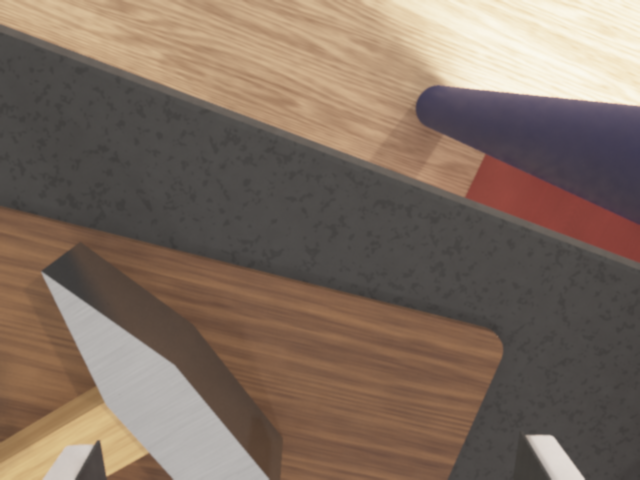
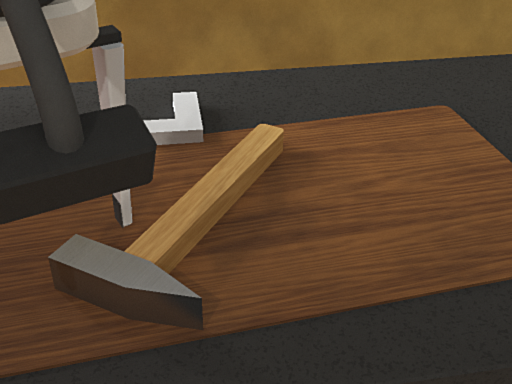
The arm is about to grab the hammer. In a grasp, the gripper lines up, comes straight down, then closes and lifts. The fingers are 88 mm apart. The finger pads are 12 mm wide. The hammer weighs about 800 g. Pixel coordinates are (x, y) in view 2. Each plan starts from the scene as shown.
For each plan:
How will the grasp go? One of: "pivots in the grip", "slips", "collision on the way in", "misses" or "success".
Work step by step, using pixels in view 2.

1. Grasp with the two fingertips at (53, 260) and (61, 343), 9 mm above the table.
Way in: clear.
The fingers overlap it by 22 mm from their tips.
They meet a corner or a slope.
That's too steep for friction to hold.
Answer: slips

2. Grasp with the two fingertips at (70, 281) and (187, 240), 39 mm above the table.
Way in: clear.
Between the pads: nothing. They close 8 mm short of it.
Answer: misses
